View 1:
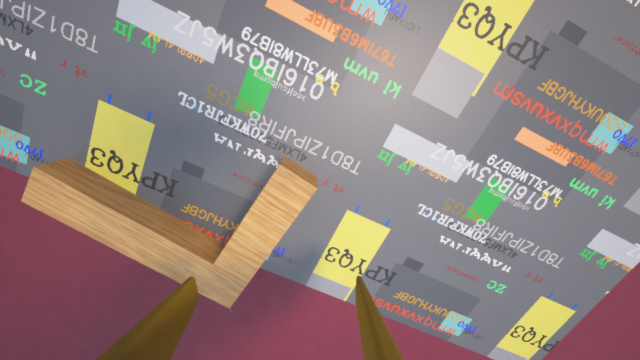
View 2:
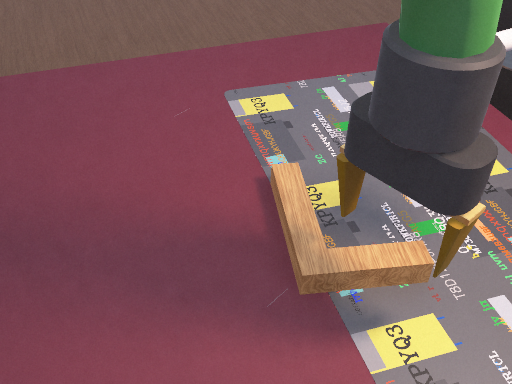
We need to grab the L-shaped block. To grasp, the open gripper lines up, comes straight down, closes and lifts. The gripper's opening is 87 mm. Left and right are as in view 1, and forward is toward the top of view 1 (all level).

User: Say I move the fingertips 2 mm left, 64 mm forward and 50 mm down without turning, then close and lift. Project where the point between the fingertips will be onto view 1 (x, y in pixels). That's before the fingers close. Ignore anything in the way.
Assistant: (280, 154)

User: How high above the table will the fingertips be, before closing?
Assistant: 14 mm

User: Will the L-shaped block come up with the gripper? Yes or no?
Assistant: No

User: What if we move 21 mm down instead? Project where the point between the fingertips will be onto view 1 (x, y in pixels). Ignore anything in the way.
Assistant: (280, 264)

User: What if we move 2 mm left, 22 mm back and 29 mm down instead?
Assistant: (281, 284)

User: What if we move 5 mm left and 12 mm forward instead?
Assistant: (266, 269)

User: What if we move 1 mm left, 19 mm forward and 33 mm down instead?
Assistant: (281, 229)

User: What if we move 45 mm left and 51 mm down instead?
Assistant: (226, 239)

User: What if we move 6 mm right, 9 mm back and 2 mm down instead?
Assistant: (287, 298)
